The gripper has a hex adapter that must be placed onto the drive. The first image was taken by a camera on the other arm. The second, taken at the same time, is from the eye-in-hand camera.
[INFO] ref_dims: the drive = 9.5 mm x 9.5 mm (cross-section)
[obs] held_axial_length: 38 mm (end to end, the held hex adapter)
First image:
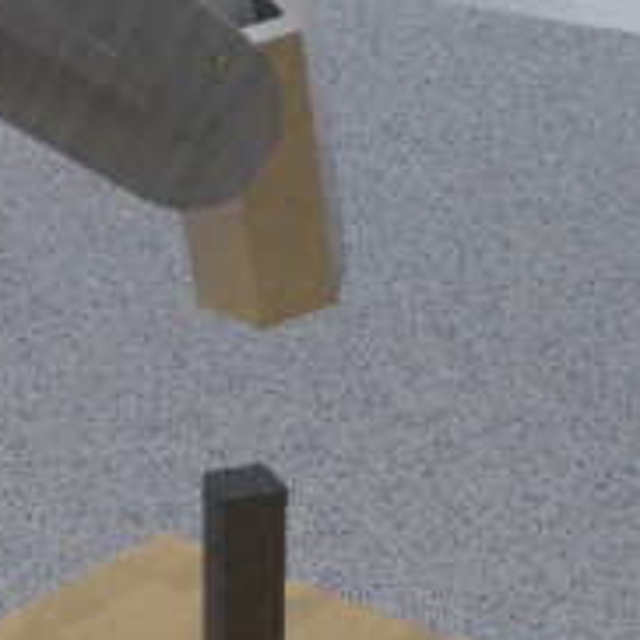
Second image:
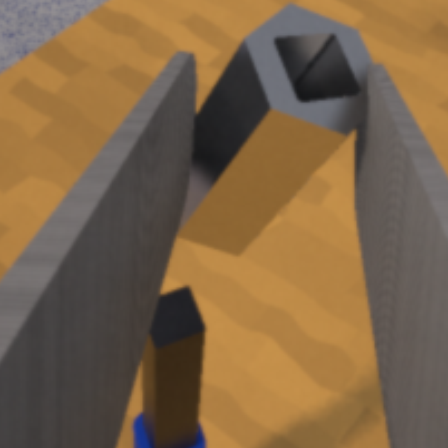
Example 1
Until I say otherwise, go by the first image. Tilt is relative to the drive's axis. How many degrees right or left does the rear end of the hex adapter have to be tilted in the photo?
8.6° right.

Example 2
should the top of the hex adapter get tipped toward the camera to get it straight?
no

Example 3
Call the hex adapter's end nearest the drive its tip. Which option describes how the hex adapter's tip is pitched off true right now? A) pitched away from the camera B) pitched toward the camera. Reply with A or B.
A

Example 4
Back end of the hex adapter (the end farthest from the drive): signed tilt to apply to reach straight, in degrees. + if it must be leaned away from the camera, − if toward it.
17.3°

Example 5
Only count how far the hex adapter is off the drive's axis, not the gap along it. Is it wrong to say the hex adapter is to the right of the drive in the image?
No

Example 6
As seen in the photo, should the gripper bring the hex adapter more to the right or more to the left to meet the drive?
It should bring it more to the left.

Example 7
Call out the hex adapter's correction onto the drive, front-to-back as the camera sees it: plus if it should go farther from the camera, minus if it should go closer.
+6.5 mm

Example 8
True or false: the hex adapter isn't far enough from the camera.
True
